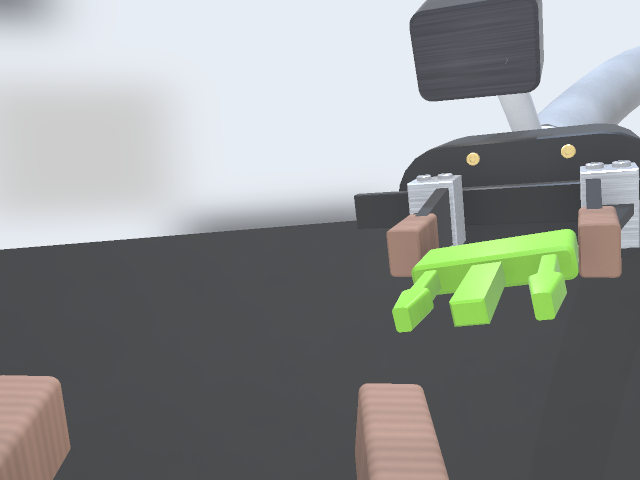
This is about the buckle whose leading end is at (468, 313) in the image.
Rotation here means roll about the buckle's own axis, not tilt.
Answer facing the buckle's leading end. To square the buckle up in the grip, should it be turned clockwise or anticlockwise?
clockwise
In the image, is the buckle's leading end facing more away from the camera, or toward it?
toward
